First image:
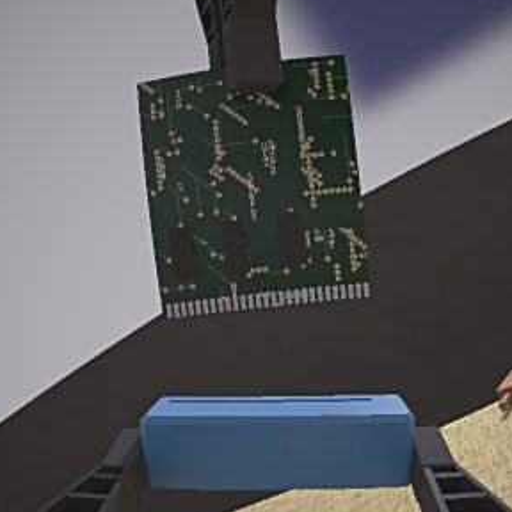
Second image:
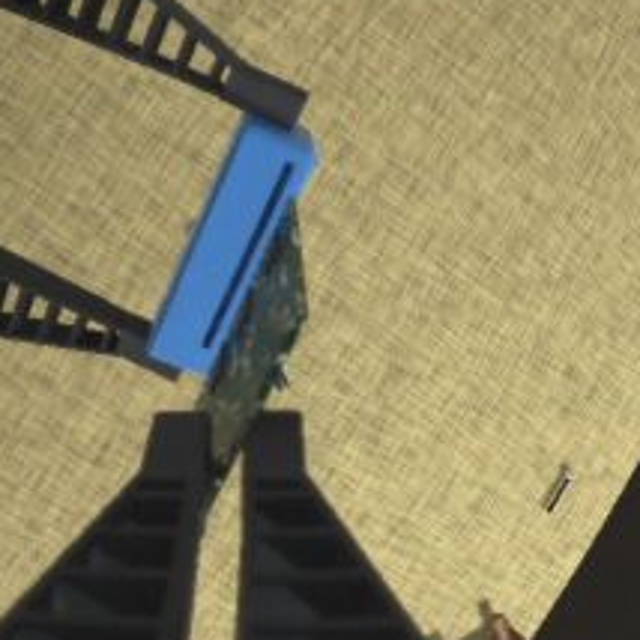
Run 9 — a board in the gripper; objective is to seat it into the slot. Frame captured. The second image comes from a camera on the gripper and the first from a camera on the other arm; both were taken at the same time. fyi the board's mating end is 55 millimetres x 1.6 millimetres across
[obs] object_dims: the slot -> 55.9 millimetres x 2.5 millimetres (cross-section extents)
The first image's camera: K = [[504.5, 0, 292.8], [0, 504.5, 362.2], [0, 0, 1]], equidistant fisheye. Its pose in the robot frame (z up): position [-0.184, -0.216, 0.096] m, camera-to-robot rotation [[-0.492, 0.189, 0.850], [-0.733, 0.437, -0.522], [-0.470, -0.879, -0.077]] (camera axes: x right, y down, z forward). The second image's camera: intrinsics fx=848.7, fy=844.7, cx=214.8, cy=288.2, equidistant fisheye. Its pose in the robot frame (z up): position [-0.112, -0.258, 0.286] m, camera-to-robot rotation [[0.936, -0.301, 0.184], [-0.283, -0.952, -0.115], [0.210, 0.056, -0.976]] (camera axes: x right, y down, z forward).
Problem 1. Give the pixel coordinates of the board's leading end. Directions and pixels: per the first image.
(265, 307)

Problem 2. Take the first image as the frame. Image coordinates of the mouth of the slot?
(268, 401)

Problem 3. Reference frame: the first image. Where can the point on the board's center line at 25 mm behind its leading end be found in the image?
(254, 212)

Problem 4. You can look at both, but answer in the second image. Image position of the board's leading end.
(242, 305)

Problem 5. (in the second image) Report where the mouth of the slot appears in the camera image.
(245, 260)

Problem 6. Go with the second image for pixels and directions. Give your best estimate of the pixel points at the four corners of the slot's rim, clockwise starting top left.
(286, 160), (295, 164), (209, 349), (200, 346)

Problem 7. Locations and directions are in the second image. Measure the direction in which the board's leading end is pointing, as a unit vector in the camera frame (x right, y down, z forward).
[0.06, -0.36, 0.93]

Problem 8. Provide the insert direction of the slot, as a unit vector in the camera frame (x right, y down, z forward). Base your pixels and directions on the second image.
[0.07, -0.44, 0.89]

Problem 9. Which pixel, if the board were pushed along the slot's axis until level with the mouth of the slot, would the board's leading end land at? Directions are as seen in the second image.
(246, 259)

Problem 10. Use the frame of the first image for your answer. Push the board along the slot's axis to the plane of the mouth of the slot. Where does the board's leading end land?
(268, 401)

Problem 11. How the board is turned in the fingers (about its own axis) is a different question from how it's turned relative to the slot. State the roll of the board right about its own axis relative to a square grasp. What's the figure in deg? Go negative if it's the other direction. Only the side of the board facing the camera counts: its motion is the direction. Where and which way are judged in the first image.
-24

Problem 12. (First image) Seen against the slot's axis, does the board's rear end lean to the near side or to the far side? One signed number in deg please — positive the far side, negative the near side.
-1

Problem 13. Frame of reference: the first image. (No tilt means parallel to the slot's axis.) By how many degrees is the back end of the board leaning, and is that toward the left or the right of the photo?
5°, toward the left.

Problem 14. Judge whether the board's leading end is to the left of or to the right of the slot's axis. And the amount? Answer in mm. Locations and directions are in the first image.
0.2 mm left

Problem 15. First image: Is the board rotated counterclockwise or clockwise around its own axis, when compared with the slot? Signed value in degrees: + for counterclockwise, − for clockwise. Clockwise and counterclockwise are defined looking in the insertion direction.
0
